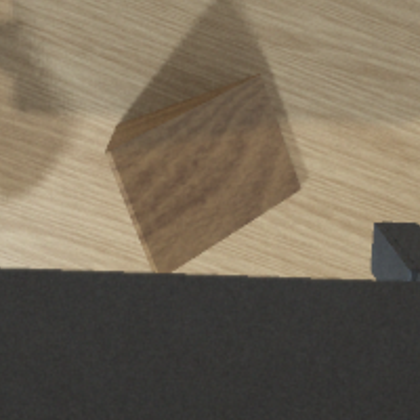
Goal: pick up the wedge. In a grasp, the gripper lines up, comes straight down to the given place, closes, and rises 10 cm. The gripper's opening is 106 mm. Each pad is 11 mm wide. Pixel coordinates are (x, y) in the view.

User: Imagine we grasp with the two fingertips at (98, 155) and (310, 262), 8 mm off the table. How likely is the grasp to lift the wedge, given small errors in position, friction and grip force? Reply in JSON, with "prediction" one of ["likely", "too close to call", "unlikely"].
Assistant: {"prediction": "unlikely"}
